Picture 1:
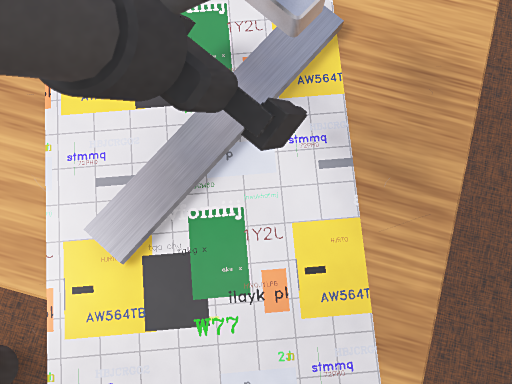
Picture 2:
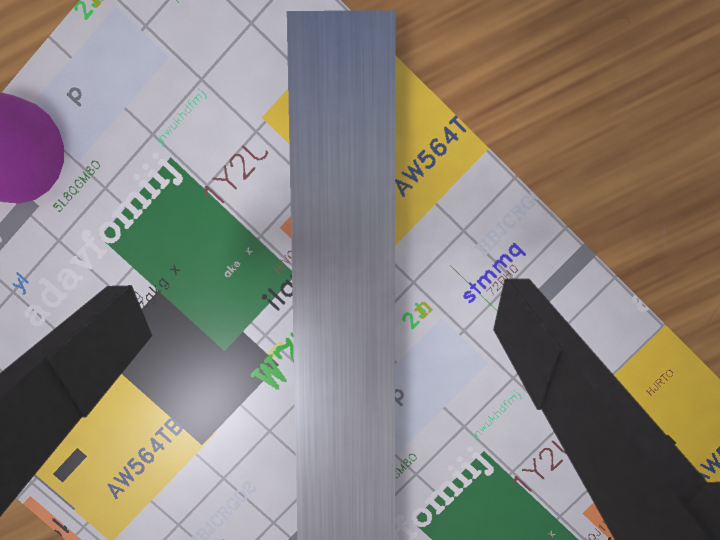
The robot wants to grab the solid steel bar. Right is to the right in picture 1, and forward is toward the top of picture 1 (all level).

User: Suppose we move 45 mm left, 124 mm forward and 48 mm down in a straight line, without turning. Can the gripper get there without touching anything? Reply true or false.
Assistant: false
